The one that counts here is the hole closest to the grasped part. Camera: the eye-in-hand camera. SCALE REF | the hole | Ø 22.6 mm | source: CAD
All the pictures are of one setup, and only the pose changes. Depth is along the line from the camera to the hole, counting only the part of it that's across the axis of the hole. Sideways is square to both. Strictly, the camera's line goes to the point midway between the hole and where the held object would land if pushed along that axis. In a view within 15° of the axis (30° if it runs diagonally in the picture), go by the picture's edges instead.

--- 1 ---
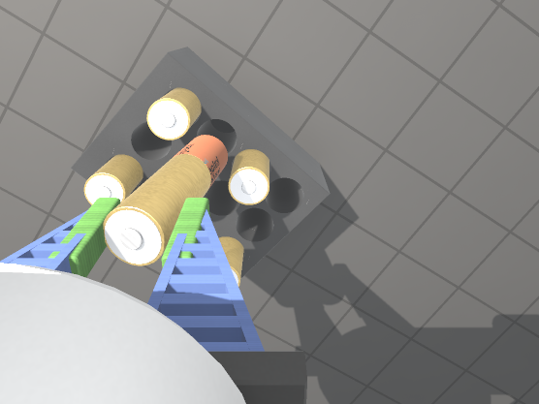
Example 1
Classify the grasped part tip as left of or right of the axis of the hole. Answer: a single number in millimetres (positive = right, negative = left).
-0.7

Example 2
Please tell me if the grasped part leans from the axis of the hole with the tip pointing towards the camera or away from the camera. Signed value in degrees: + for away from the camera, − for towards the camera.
-4.8
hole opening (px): (216, 138)
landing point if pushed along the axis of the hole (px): (214, 140)

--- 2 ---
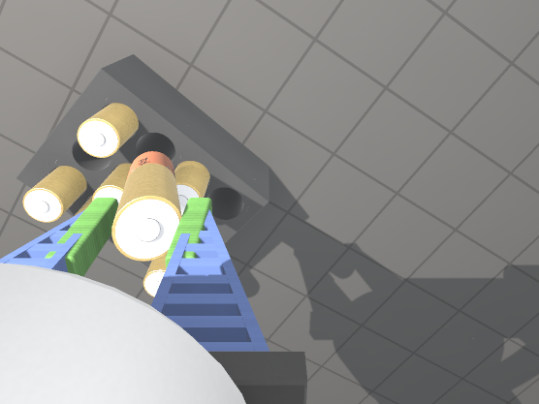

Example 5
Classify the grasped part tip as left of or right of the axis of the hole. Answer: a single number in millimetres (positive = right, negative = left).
6.5

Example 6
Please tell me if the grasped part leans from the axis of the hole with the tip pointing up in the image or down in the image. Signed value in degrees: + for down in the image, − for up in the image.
12.4
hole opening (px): (155, 150)
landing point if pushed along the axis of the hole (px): (166, 149)

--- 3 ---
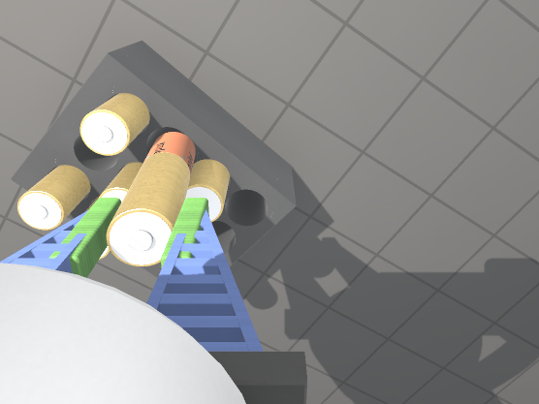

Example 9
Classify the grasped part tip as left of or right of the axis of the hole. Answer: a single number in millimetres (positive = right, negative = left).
2.9

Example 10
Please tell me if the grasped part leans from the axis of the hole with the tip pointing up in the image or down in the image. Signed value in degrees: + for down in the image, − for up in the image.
2.0
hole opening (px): (168, 148)
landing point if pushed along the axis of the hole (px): (174, 150)

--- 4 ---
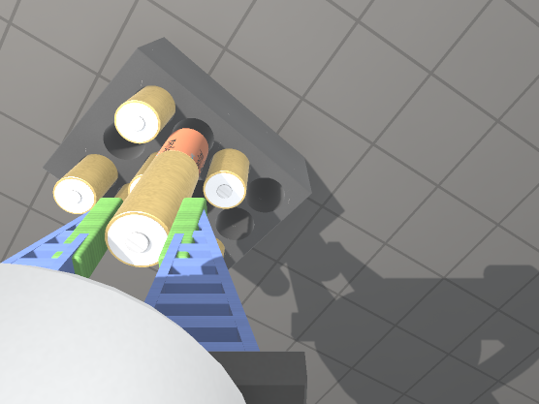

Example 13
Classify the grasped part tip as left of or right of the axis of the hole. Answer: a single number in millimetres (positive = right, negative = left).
0.0

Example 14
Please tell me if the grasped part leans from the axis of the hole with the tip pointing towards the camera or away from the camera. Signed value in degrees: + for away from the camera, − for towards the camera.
0.0
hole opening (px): (192, 137)
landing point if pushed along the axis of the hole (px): (192, 137)
